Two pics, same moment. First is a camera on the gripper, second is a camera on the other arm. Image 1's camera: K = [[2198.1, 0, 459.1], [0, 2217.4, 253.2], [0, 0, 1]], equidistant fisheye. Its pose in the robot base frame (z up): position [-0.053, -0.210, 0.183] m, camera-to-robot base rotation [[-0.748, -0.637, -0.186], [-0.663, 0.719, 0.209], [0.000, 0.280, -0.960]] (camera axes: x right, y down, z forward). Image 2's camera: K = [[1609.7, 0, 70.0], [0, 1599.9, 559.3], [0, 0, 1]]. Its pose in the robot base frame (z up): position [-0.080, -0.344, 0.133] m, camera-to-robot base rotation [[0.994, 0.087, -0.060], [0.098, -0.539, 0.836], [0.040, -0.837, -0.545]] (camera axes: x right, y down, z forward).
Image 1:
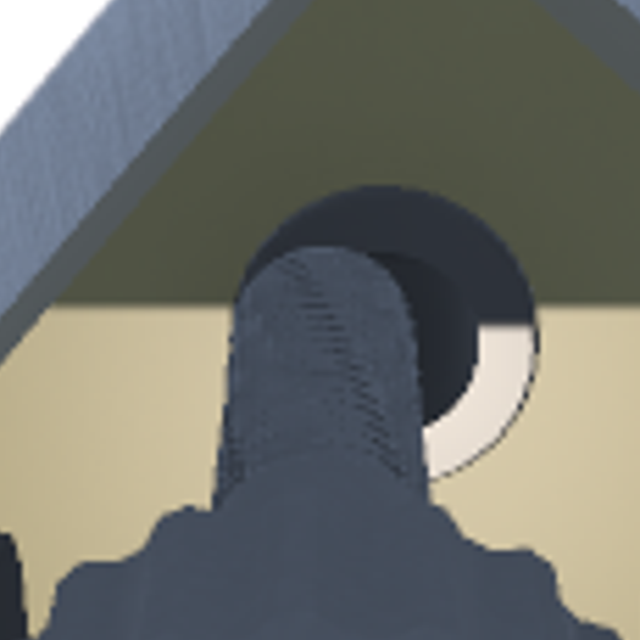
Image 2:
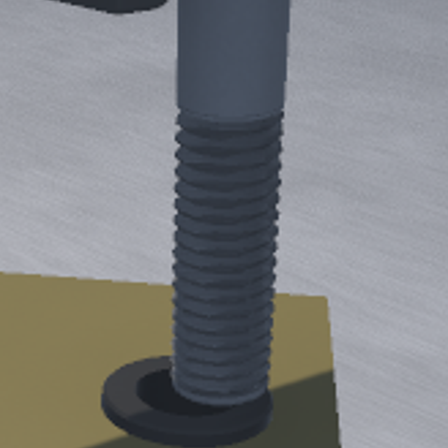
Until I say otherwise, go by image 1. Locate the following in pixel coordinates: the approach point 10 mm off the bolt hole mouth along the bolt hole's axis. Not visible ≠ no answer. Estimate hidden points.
(378, 398)
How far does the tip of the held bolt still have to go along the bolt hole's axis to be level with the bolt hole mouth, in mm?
0.5 mm
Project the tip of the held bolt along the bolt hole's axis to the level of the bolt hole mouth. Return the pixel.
(324, 327)
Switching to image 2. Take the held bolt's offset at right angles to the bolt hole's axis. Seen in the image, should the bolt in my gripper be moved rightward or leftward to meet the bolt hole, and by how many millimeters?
Leftward, 3.7 mm
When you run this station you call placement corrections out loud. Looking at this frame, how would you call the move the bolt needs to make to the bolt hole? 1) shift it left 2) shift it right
1
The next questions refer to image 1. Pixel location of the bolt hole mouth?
(383, 345)
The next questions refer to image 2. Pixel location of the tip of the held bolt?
(219, 384)
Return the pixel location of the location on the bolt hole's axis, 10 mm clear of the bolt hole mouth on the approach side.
(194, 314)
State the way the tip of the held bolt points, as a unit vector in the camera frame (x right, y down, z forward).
[0.02, 0.83, 0.55]
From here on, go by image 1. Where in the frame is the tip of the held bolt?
(323, 329)
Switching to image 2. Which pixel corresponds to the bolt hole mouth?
(187, 391)
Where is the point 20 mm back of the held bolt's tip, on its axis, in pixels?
(225, 225)
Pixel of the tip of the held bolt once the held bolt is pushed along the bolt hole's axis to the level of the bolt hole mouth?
(219, 387)
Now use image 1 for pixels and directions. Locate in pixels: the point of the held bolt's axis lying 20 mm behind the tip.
(321, 450)
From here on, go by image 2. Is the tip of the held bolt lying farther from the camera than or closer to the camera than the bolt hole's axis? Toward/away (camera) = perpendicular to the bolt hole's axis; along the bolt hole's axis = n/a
Farther
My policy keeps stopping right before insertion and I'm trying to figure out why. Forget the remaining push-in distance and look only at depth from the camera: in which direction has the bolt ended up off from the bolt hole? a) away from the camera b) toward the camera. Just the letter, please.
a
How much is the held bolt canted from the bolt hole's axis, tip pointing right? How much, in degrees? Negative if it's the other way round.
3
